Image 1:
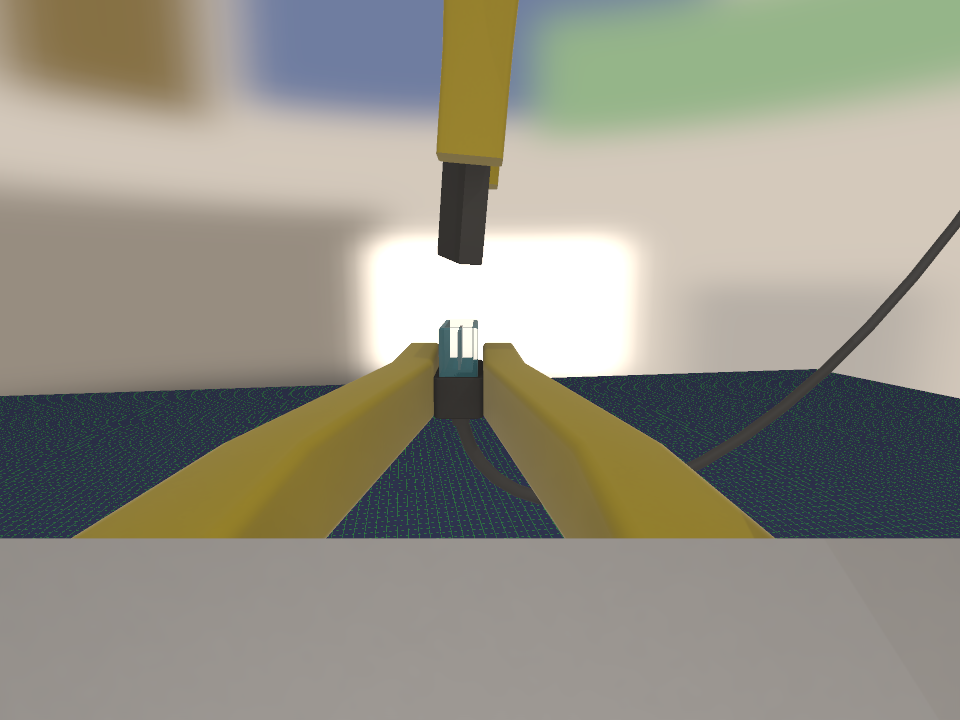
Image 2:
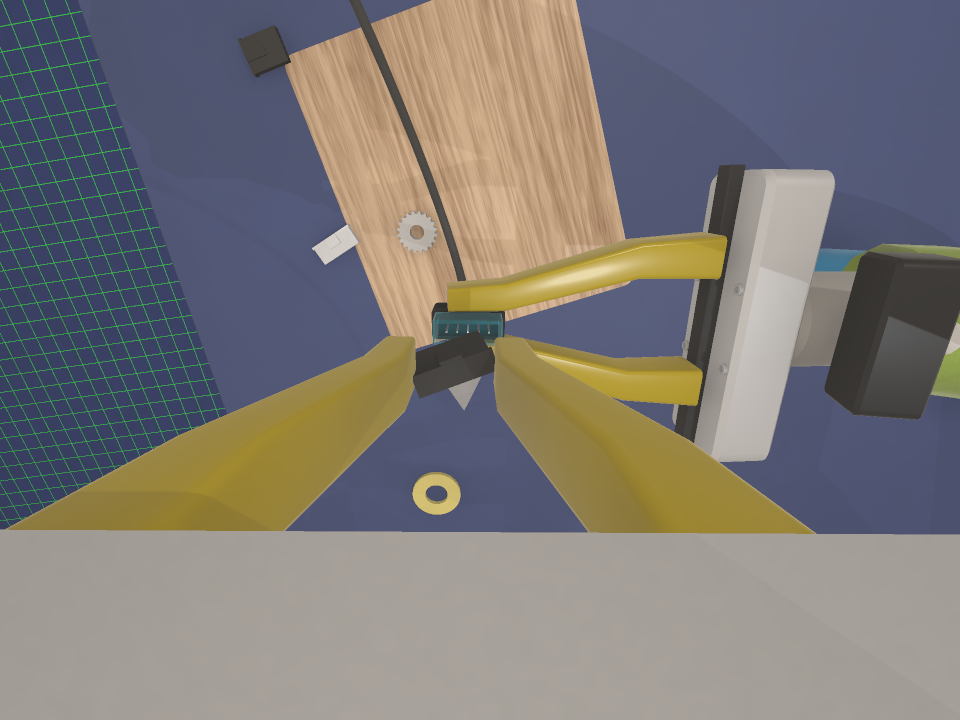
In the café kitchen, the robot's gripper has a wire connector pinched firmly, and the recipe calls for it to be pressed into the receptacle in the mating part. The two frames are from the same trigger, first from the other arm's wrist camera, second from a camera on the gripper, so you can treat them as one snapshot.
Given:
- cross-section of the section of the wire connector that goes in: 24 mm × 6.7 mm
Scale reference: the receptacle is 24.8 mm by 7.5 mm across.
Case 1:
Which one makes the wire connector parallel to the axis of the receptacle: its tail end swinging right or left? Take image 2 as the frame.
Left
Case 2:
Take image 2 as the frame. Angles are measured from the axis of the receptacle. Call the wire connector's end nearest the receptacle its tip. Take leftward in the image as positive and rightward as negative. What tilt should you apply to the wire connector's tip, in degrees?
-6°
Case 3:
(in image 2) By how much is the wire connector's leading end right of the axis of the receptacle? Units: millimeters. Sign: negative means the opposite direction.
-6.2
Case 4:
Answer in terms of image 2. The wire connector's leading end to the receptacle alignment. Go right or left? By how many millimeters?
6.2 mm right
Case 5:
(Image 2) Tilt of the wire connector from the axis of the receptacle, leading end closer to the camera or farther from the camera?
Farther
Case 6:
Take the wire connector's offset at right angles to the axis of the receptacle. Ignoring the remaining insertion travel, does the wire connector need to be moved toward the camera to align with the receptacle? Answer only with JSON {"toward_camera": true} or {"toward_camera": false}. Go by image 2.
{"toward_camera": true}
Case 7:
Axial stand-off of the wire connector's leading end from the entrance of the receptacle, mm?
18.1 mm
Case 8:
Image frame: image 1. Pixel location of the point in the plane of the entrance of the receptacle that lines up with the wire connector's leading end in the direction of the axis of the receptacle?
(458, 321)
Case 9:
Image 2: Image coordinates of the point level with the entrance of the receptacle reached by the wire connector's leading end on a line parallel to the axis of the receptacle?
(451, 335)
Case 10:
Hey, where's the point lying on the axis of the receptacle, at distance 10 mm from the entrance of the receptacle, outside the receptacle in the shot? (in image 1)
(459, 288)
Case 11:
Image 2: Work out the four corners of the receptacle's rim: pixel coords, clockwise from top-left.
(436, 323), (499, 324), (498, 342), (436, 342)
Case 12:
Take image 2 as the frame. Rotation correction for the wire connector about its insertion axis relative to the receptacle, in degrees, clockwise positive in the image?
+19
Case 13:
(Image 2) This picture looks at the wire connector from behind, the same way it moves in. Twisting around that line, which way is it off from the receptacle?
Counterclockwise.
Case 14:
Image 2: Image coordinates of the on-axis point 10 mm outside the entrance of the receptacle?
(467, 341)
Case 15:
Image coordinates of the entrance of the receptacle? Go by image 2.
(467, 333)
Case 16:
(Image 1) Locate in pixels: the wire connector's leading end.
(458, 259)
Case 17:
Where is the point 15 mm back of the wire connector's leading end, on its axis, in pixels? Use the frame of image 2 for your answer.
(452, 360)
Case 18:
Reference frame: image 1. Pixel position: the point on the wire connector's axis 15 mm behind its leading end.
(461, 206)
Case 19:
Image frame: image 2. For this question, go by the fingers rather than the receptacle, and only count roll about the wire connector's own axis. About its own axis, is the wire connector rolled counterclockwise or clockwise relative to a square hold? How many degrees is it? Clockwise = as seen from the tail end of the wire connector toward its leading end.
19° counterclockwise
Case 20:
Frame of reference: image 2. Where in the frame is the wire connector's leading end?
(449, 349)
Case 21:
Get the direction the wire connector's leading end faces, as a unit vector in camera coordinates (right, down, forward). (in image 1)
[-0.09, 0.95, 0.28]
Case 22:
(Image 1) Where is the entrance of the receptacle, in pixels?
(460, 323)
